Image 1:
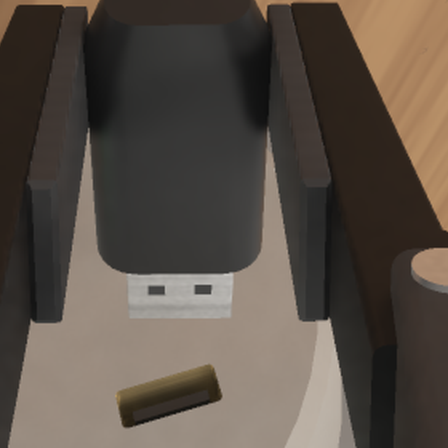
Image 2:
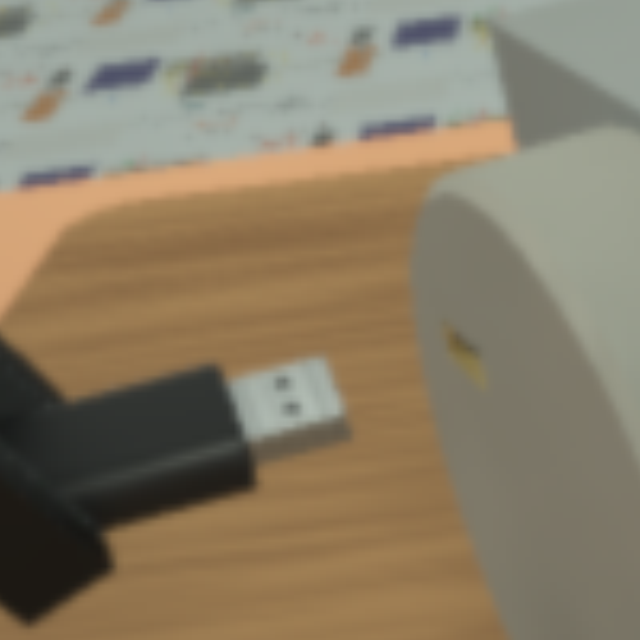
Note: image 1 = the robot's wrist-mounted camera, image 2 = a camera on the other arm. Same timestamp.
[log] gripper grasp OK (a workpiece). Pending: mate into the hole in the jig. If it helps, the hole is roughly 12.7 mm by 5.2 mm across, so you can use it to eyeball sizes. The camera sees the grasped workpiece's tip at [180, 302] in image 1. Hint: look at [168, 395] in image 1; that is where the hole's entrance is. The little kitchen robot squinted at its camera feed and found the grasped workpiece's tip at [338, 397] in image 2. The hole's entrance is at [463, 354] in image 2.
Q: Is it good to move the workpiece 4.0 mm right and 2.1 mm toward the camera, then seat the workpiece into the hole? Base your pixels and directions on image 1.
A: No. That move goes the wrong way. Tilt the workpiece's back end 7.4 degrees left, pivoting on its tip. Turn it 13.5 degrees counterclockwise, as seen from its back end. Shift the workpiece 4.0 mm left and 2.1 mm toward the camera. Then slide it straight in.
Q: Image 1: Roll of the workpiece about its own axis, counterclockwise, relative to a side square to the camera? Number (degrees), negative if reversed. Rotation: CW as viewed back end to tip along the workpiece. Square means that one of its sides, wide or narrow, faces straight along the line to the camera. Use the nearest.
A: 0.0
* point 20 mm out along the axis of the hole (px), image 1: [144, 303]
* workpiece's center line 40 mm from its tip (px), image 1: [177, 62]
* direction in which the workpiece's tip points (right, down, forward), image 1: [0.01, 0.78, 0.62]
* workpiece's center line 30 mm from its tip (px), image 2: [86, 466]
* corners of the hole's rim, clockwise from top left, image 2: [441, 318], [477, 352], [487, 391], [450, 356]
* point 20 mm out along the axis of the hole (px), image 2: [306, 406]
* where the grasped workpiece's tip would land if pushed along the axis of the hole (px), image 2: [456, 358]
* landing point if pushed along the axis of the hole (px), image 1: [196, 372]
